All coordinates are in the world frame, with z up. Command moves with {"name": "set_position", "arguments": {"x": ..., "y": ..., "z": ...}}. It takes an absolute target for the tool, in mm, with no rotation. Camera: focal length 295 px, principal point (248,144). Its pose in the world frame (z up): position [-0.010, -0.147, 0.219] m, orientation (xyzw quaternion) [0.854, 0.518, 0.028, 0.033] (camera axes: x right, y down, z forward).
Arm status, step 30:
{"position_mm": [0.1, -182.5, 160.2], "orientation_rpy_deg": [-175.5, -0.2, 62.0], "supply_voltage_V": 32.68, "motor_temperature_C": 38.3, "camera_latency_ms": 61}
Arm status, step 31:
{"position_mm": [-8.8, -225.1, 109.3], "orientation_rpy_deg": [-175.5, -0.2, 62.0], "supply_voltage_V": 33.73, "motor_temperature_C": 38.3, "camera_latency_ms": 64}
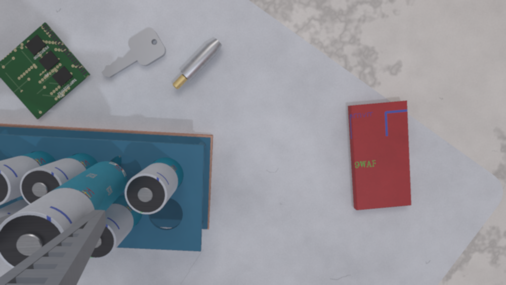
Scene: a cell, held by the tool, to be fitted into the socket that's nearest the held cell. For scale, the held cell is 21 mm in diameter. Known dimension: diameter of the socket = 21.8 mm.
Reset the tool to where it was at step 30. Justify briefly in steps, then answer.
Now at [-8.8, -225.1, 109.3]
Move by [8.9, 42.6, 50.9]
x: -8.8 + 8.9 = 0.1
y: -225.1 + 42.6 = -182.5
z: 109.3 + 50.9 = 160.2
Final answer: {"name": "set_position", "arguments": {"x": 0.1, "y": -182.5, "z": 160.2}}
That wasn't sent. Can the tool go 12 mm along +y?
{"name": "set_position", "arguments": {"x": -8.8, "y": -213.1, "z": 109.3}}
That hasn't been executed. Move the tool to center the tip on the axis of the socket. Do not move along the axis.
{"name": "set_position", "arguments": {"x": -7.3, "y": -224.7, "z": 109.2}}
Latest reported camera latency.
64 ms
